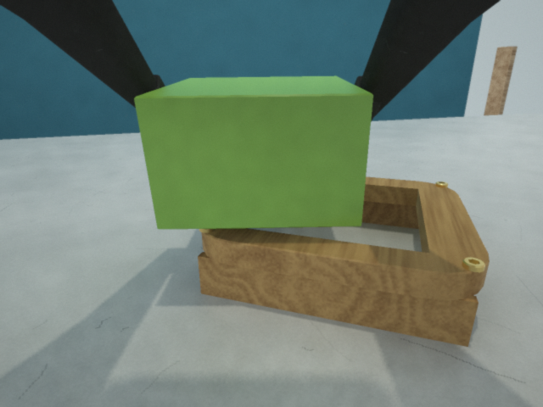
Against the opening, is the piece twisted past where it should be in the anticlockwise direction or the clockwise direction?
anticlockwise
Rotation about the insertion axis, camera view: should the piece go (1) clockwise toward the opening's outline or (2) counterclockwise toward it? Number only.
1
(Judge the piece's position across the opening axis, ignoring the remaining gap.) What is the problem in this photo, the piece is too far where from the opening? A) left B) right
A
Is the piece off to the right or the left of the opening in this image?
The left
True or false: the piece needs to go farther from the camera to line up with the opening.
True
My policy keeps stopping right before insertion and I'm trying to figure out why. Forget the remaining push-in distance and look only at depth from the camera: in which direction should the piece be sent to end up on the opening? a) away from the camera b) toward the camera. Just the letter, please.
a
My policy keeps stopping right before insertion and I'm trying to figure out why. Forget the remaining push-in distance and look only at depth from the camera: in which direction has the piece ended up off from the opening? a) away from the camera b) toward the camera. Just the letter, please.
b
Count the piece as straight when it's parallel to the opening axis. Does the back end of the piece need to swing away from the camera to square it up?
Yes
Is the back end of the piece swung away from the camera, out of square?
No
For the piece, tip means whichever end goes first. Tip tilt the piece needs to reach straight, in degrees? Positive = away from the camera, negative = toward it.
-4°
